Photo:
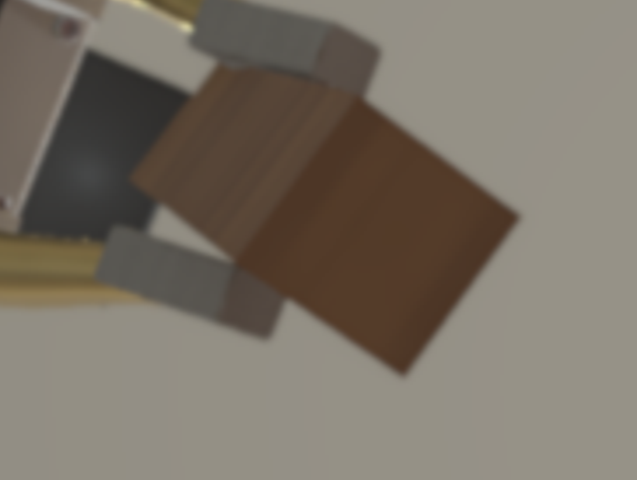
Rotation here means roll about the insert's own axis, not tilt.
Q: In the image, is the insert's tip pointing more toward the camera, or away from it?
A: Toward
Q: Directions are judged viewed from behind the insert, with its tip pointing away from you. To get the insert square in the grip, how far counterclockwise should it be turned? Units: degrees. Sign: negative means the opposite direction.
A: -14
